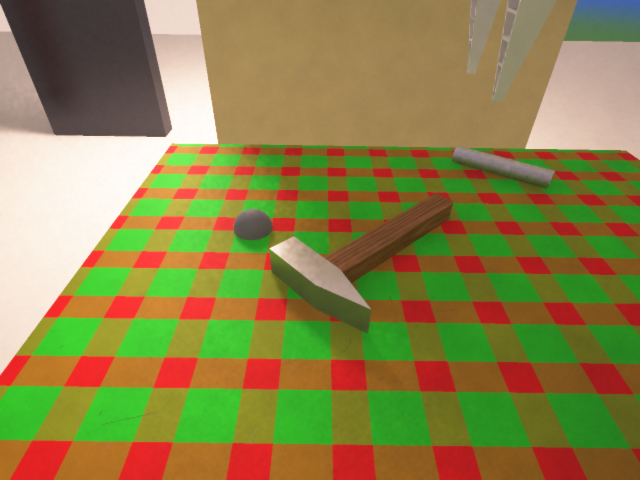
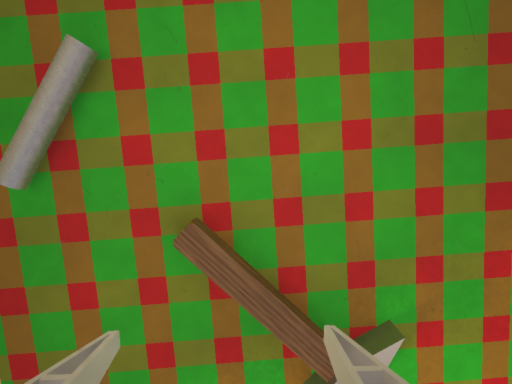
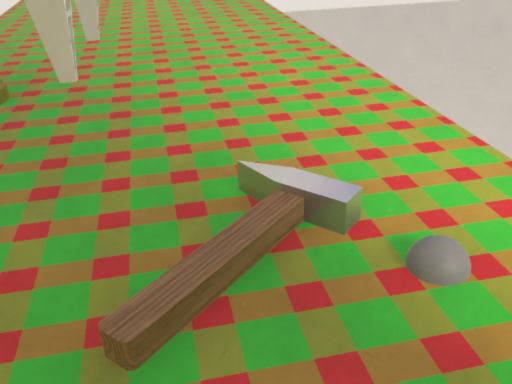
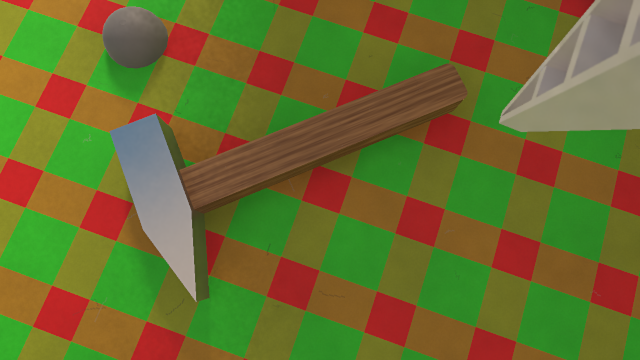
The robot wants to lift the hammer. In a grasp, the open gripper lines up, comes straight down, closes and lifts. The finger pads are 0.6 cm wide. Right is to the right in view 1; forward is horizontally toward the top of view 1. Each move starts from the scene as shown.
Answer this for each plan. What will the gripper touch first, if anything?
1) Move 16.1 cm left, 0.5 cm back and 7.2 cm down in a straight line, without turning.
Nothing
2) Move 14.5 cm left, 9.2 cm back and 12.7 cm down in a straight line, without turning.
The hammer
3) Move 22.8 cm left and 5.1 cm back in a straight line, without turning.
Nothing
